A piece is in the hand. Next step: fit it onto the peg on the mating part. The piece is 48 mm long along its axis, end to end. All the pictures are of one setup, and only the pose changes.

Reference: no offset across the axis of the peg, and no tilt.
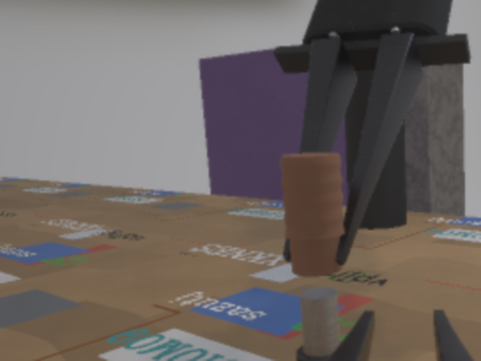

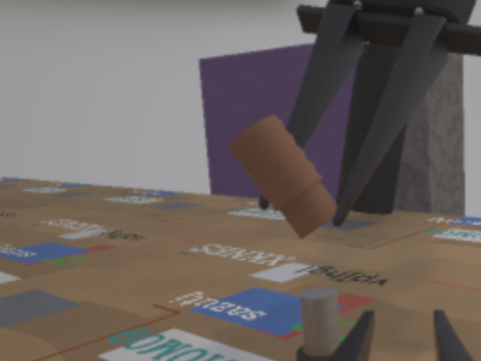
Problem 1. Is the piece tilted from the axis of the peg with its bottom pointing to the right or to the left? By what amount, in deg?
33° right

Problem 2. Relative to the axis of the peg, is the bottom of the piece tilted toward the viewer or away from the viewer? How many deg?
9° toward
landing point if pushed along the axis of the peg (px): [324, 288]

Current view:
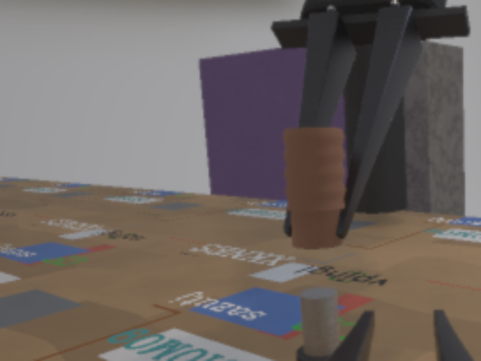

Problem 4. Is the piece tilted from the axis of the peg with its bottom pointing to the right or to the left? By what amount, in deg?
1° left

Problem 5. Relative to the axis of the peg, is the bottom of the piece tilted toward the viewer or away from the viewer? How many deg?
3° toward
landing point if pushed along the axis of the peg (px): [320, 291]

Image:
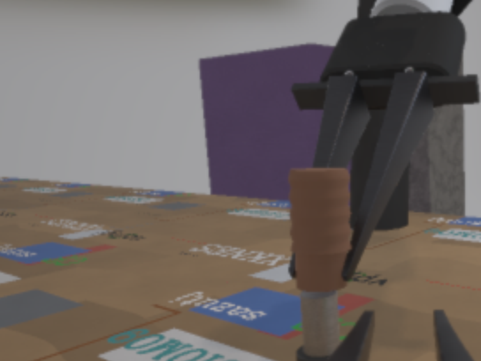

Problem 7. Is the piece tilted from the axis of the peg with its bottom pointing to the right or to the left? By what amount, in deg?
2° left

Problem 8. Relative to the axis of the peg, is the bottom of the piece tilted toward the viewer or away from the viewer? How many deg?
3° toward
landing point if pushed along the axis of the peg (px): [322, 295]

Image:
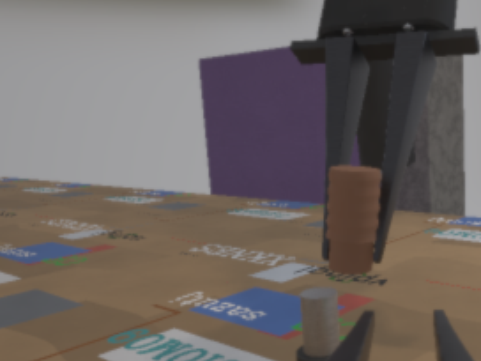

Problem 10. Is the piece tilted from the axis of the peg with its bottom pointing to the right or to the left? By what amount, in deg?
5° left

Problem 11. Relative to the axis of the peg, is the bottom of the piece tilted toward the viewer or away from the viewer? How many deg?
2° away
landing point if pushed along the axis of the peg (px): [350, 270]
